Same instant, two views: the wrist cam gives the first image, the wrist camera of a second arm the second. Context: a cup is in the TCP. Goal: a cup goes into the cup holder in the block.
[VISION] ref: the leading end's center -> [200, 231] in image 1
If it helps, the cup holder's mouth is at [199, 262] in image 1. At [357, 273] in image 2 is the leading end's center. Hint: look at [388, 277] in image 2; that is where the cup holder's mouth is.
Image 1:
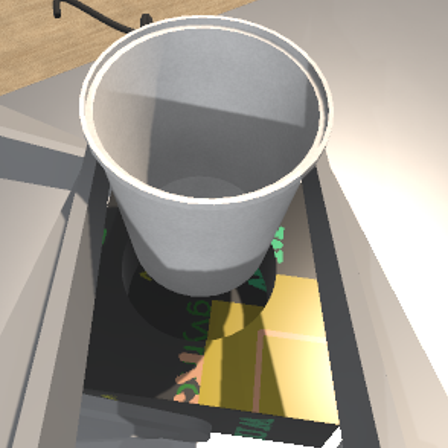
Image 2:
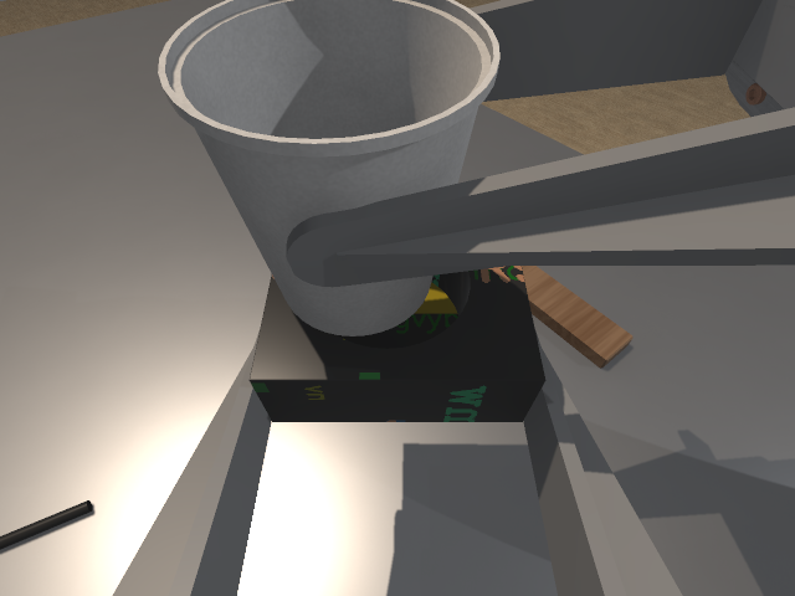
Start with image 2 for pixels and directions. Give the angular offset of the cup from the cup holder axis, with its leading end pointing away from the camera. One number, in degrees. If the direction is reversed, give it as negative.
0
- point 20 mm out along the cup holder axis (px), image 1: [201, 225]
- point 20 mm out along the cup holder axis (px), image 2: [386, 222]
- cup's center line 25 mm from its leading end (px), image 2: [349, 198]
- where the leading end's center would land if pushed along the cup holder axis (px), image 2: [357, 280]
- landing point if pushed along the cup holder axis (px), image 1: [200, 236]
